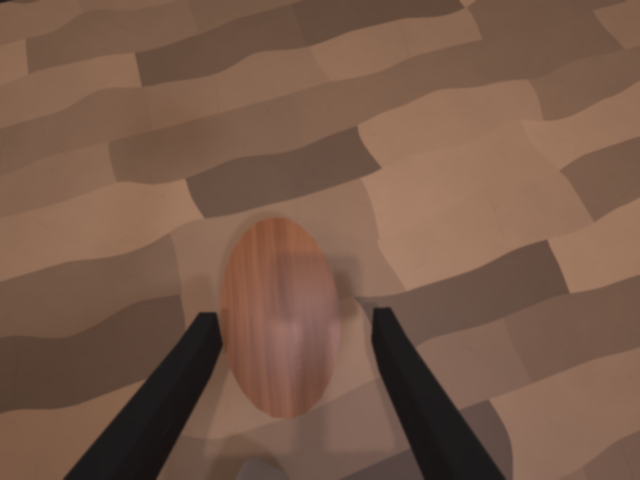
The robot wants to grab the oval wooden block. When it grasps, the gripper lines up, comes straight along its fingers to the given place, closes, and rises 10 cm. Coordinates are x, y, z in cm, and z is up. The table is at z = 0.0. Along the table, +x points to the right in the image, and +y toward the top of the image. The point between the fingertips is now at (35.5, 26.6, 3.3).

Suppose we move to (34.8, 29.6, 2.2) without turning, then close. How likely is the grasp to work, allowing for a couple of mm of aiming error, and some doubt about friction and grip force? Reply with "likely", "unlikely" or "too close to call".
too close to call
